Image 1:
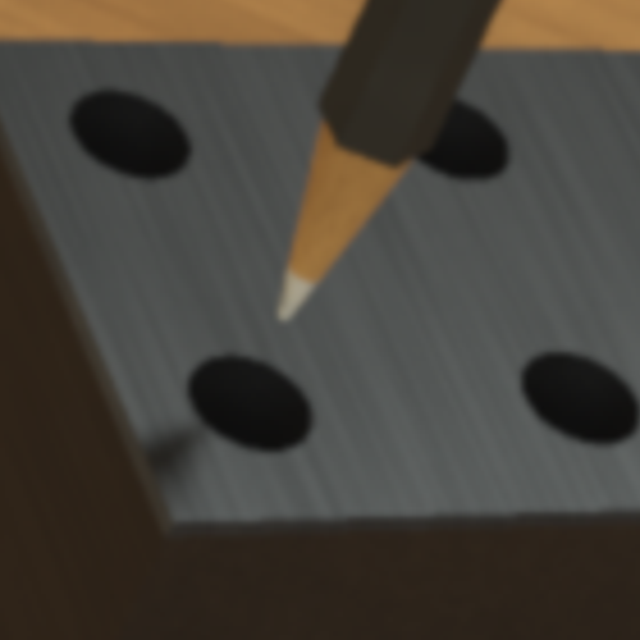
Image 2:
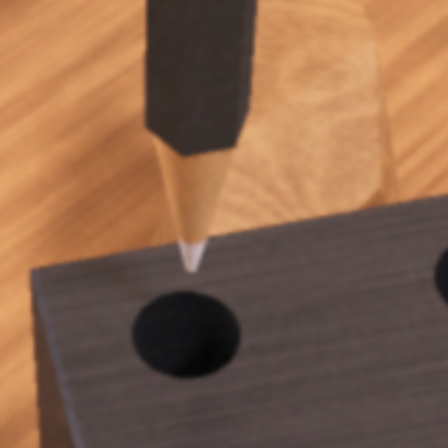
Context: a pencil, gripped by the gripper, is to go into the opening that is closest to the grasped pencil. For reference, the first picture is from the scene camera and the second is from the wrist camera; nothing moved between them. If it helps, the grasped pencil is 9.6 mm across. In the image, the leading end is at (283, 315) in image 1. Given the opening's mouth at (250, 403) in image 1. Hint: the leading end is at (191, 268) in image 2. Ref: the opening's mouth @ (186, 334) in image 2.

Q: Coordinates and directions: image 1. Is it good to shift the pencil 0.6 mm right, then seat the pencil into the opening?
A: Yes. It's already straight, so go ahead.
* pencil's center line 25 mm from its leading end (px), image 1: (390, 90)
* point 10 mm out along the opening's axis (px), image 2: (188, 271)
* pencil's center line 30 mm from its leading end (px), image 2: (200, 46)
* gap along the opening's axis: 9.9 mm
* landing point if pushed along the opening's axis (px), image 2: (188, 330)
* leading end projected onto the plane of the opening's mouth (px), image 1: (243, 400)
